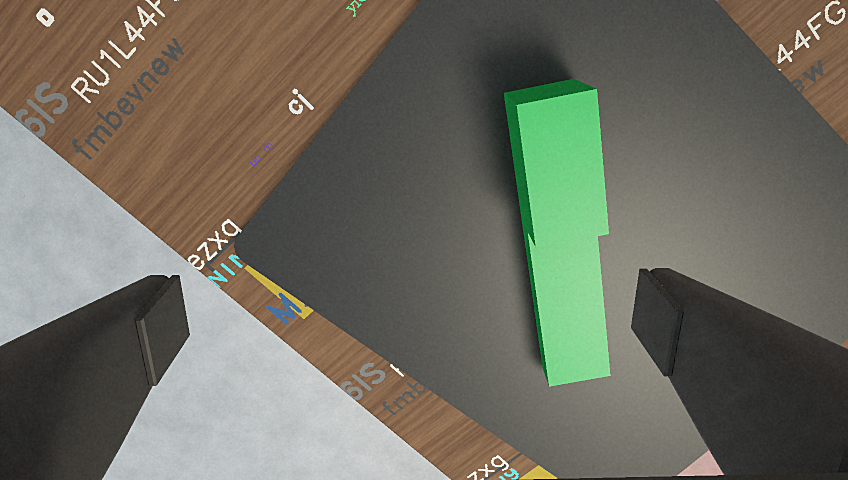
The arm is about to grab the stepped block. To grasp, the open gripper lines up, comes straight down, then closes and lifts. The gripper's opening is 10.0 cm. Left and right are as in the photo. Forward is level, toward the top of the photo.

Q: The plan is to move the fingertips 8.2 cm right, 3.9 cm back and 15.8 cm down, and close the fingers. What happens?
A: It's held firmly, and lifts cleanly.

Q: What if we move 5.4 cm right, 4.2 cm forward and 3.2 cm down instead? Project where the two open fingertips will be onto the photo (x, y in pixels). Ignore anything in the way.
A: (424, 89) and (824, 86)
